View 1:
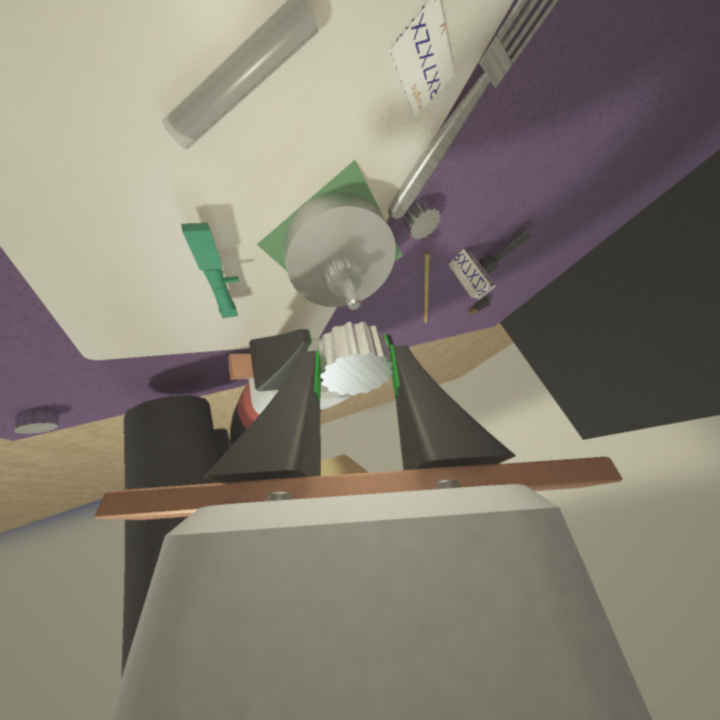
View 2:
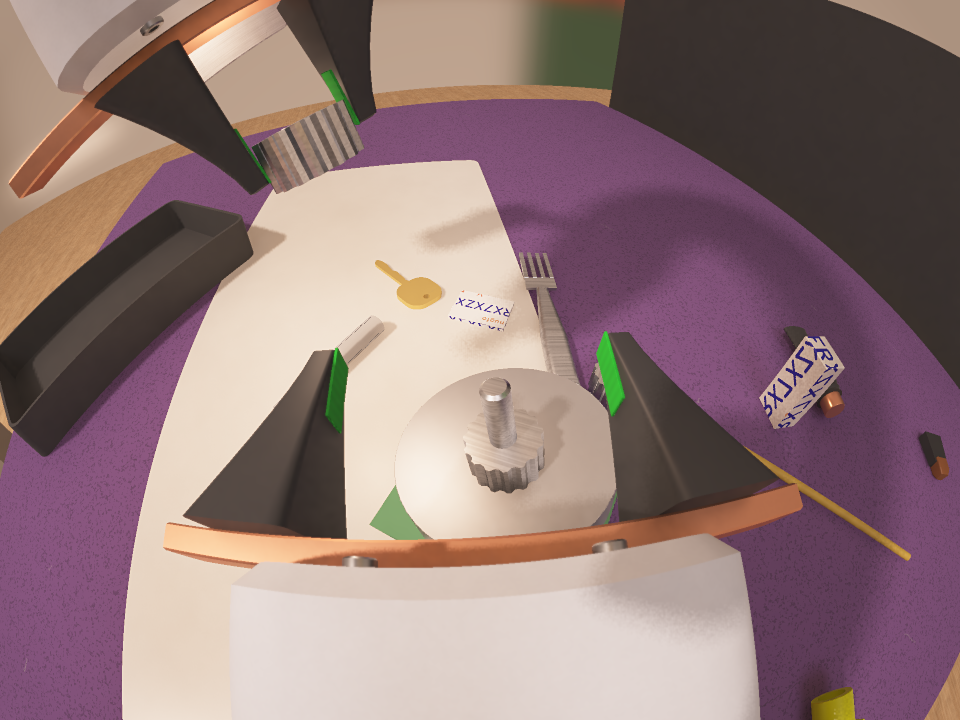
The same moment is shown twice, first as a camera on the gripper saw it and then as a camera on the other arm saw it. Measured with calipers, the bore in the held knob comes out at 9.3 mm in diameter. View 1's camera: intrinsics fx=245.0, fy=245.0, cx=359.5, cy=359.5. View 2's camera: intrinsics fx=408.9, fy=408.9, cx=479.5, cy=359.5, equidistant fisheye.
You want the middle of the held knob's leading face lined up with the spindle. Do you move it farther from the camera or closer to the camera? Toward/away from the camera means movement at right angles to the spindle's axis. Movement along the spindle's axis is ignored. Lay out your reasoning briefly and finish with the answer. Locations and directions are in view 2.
View 2: leading end at (319, 168), spindle at (494, 386)
View 1: leading end at (352, 346), spindle at (354, 305)
Let g be the gap along the axis, d the offset away from view 2's camera, and s the offset to the right in view 2
s ≈ -28.7 mm
In view 2 it looks 62.4 mm out along the axis: 0.68 g + 0.72 d + 0.14 s = 62.4
In view 1 it looks 14.1 mm out along the axis: 0.73 g - 0.59 d + 0.36 s = 14.1
Solving: g = 61.3 mm, d = 34.4 mm
Final answer: Closer
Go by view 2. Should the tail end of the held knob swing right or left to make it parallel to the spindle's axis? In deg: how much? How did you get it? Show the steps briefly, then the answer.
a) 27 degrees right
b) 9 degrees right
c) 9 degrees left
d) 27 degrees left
Leading end at (319, 168)
10 mm back along its center line: (303, 135)
If it were straight, that would be at (308, 133)
The difference has a component of 5.7 px left
At about 3.9 px/mm, that's 5.7 / 3.9 = 1.5 mm
Its tail end leans asin(1.5 / 10) = 9° that way, so its leading end points right
Final answer: b
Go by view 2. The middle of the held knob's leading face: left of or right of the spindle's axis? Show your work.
Leading end at (319, 168), spindle at (494, 386)
Gap along the axis ≈ 61.3 mm
Pushed straight on, it lands at (381, 343)
Its miss has a component of 94.5 px left
Scale that way ≈ 3.29 px/mm
Offset = 94.5 / 3.29 = 28.7 mm
Final answer: Left
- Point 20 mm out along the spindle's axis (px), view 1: (363, 327)
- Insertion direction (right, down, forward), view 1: [-0.28, -0.81, 0.52]
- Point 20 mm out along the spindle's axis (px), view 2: (484, 331)
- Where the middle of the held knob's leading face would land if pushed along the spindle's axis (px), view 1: (321, 255)
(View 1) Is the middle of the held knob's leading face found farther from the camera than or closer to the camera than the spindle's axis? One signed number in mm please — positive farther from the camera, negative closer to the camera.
-43.8
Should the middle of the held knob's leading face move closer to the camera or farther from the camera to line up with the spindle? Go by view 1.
Farther
